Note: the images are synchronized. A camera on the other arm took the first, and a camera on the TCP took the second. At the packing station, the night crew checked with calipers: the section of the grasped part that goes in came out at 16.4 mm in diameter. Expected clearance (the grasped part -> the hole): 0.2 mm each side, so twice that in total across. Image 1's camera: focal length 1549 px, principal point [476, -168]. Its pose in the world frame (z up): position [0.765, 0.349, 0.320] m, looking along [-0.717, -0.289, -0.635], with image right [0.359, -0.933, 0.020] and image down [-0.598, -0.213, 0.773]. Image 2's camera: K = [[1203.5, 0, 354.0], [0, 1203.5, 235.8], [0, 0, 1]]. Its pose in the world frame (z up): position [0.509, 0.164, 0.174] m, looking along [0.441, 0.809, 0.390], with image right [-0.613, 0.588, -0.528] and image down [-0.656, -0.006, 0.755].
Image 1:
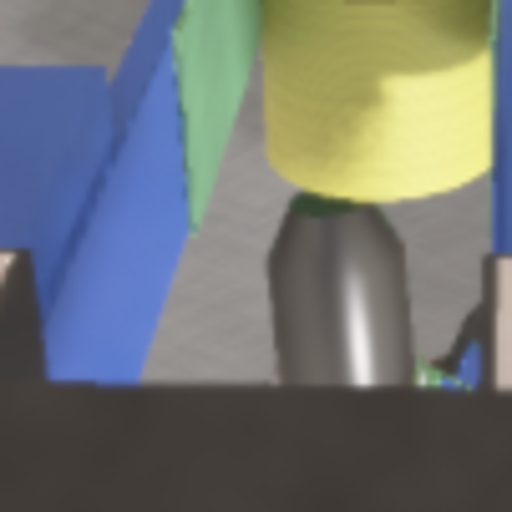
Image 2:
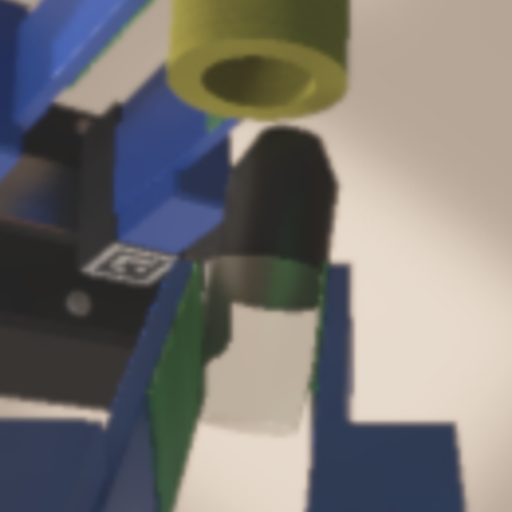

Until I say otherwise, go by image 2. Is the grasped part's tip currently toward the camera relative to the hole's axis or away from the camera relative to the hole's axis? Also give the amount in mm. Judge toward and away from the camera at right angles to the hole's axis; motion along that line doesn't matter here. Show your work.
Image 2: leading end at [291, 138], hole at [258, 82]
Image 1: leading end at [330, 199], hole at [383, 143]
Let g be the gap along the axis, d the offset away from image 2's camera, and s the offset to the right in image 2
s ≈ 5.2 mm
In image 2 it looks 7.9 mm out along the axis: 0.89 g + 0.45 d - 0.01 s = 7.9
In image 1 it looks -6.3 mm across the axis (right is positive): -0.62 d - 0.79 s = -6.3
Solving: g = 7.1 mm, d = 3.5 mm
So: 3.5 mm away

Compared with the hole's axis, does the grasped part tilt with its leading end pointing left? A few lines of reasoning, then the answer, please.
Leading end at [291, 138]
30 mm back along its center line: [262, 333]
If it were straight, that would be at [285, 333]
The difference has a component of 23.0 px left
At about 7.12 px/mm, that's 23.0 / 7.12 = 3.2 mm
Its rear end leans asin(3.2 / 30) = 6° that way, so its leading end points right
So: no

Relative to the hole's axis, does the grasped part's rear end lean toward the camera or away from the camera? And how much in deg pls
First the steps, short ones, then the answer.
If it were straight, the grasped part would be seen about 66° from end-on
It's seen about 68° from end-on
Its rear end leans 68 - 66 = 2° away from the camera, so its leading end points toward the camera
So: 2 degrees away

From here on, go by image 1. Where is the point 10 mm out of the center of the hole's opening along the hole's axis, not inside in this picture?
[384, 222]

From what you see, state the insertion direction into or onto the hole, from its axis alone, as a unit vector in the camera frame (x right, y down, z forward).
[0.00, -0.97, -0.25]

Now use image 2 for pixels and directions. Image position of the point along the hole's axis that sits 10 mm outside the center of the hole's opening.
[255, 145]

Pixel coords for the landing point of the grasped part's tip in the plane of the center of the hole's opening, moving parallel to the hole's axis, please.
[292, 95]

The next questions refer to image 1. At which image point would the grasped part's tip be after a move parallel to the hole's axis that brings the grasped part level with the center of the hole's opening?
[328, 144]
